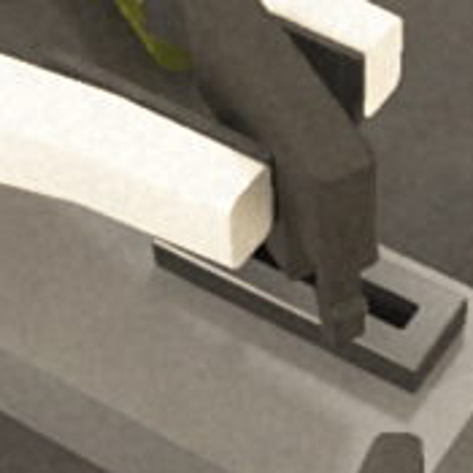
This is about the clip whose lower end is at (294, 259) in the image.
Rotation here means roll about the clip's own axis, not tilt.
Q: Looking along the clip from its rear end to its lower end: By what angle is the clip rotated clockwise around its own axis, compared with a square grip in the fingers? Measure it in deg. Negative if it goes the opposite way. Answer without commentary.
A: 30
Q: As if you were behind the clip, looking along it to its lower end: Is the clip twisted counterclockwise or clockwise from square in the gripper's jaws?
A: clockwise
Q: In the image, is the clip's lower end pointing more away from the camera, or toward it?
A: away
